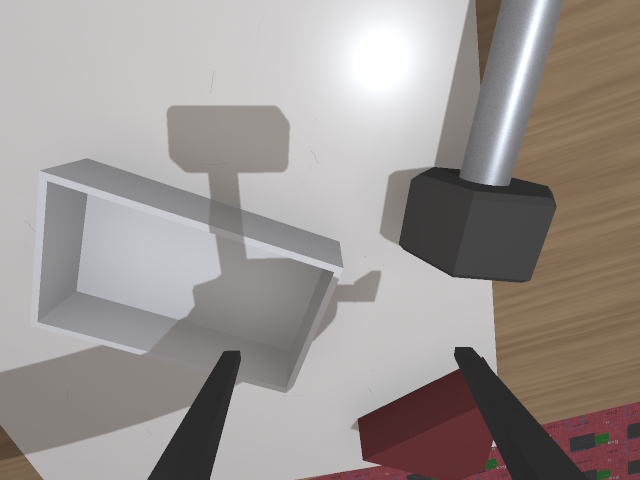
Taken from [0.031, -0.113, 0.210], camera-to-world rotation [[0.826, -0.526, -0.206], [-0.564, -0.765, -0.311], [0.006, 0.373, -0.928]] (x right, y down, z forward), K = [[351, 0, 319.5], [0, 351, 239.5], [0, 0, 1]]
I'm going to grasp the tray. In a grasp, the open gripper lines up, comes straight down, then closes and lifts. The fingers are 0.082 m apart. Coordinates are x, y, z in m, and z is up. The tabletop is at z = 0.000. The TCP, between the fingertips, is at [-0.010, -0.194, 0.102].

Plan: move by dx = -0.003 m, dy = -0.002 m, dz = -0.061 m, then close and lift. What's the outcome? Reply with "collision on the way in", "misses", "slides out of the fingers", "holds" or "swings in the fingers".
misses
